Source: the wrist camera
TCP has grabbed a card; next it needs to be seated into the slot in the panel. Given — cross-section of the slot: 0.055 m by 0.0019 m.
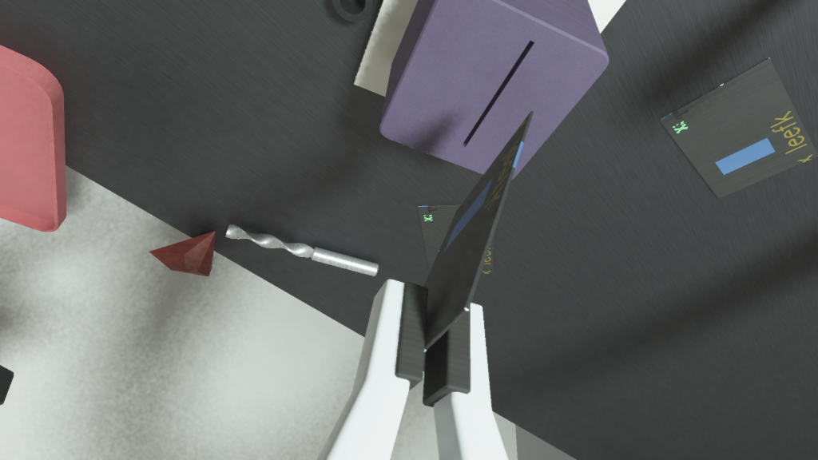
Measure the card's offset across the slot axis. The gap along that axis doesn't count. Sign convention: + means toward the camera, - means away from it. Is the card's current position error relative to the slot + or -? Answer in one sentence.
The error is -.
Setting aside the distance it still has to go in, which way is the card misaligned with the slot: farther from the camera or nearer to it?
Farther
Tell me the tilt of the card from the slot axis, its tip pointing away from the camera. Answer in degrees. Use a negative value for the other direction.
9
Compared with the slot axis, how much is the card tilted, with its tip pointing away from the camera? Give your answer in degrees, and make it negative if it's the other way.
9
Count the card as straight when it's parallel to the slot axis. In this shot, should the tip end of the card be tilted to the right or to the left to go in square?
It should be tilted to the left.
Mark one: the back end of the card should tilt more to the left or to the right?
right
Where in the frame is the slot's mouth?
[494, 99]
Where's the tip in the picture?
[490, 166]
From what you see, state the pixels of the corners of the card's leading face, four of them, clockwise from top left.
[529, 113], [531, 114], [460, 209], [458, 208]
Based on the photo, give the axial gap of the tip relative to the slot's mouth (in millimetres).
36.7
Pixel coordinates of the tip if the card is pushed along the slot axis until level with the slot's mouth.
[488, 108]
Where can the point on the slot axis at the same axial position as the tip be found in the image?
[497, 158]
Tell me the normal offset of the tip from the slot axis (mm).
4.6
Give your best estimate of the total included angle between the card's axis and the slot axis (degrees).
17
